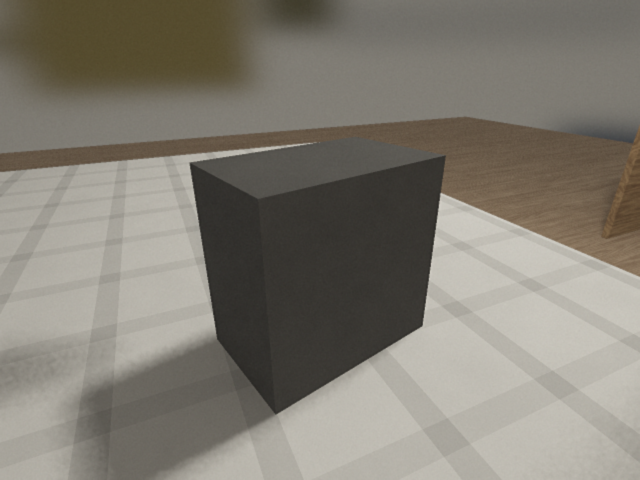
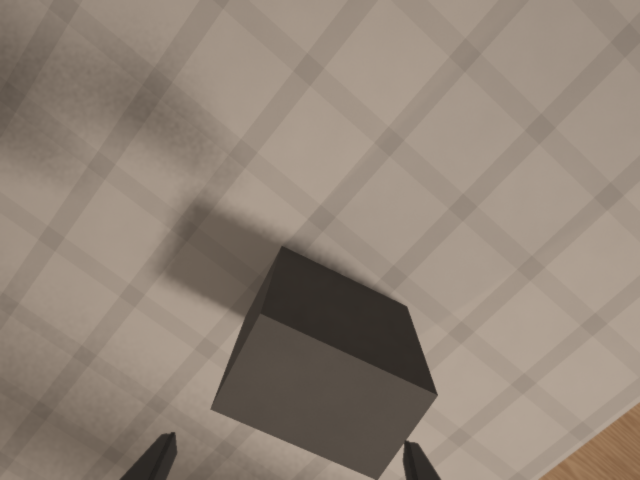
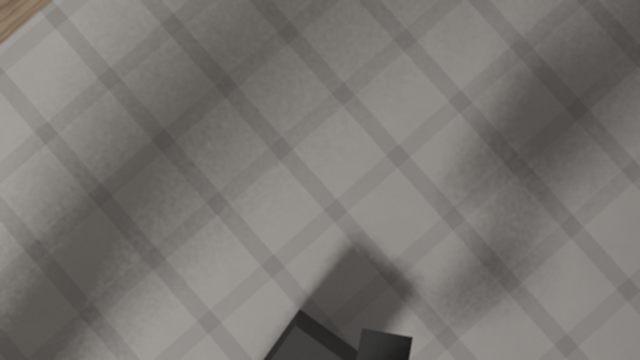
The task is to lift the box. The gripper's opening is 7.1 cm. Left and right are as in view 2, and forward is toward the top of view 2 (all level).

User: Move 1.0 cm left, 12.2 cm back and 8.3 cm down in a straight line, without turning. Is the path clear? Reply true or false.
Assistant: true
